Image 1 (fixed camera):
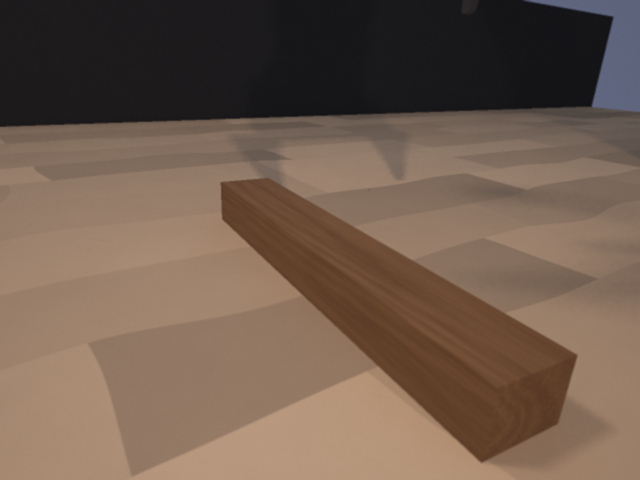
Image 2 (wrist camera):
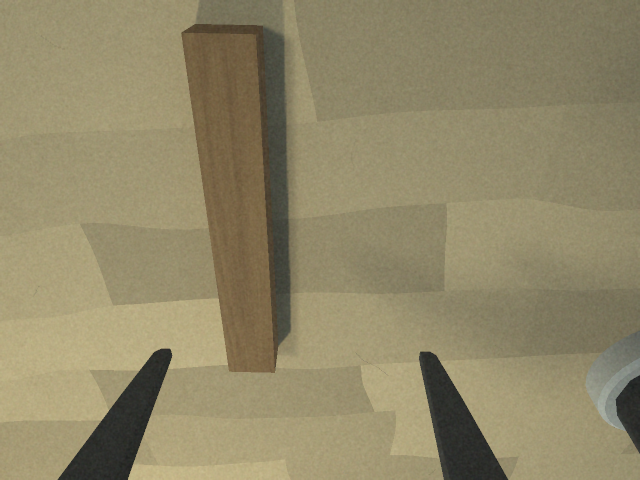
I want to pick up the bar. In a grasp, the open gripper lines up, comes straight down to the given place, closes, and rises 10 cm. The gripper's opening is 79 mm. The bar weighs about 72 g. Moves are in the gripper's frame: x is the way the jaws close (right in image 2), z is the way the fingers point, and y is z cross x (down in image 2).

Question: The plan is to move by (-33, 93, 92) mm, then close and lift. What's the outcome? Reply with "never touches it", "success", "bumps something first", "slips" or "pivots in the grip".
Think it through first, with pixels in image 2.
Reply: Open fingertips: (190, 342) and (320, 343)
Their height above the table: 17 mm
Way in: clear.
The fingers overlap it by 5 mm from their tips.
Width at the pads: 27 mm
Once gripped, the pads press on it head-on.
Weight: about 72 g
Center of mass: (242, 231), 76 mm horizontally from the middle of where it's gripped
The pads can hold that.
Answer: success

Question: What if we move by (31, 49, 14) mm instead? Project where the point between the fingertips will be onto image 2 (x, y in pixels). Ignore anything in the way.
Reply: (378, 411)

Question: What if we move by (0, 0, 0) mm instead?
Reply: (294, 354)

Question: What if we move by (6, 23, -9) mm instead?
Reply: (312, 424)

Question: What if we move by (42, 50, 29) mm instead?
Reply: (399, 382)

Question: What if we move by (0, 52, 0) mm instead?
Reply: (299, 448)

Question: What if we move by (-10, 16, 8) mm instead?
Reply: (268, 367)

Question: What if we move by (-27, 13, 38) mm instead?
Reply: (235, 303)
